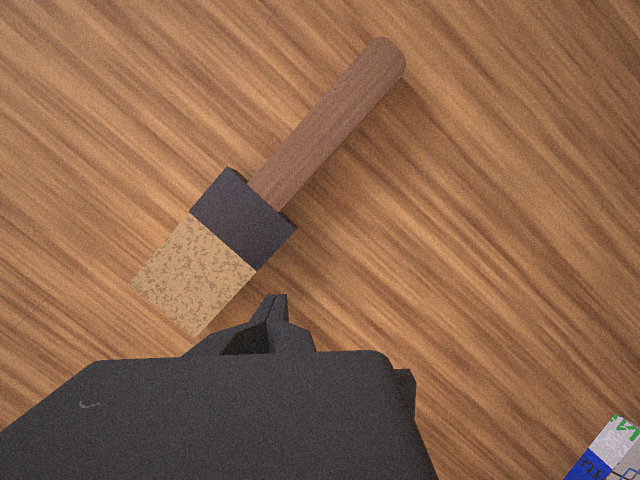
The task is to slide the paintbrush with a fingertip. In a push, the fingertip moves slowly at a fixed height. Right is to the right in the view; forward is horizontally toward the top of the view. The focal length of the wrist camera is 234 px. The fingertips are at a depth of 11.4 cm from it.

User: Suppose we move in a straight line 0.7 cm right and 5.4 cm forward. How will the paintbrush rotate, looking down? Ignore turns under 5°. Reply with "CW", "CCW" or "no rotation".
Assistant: CCW

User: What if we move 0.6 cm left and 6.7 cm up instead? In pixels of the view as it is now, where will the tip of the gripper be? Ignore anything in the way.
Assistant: (188, 456)

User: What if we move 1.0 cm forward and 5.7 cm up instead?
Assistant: (234, 377)

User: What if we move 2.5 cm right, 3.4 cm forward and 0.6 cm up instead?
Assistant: (330, 245)
